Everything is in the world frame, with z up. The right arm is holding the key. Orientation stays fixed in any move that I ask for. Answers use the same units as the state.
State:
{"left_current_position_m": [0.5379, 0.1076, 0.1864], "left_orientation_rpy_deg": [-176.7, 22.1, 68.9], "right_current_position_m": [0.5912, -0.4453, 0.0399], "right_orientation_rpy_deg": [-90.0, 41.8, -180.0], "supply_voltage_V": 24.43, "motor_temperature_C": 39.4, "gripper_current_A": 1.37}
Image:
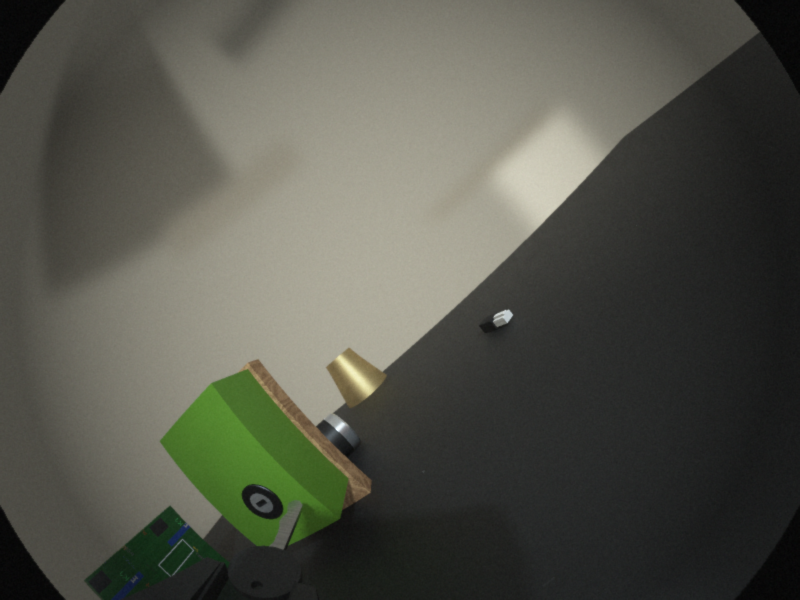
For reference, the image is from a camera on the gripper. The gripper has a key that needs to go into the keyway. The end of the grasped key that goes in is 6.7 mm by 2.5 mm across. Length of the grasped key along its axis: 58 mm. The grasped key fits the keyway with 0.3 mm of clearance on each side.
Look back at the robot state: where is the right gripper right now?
[0.5912, -0.4453, 0.0399]
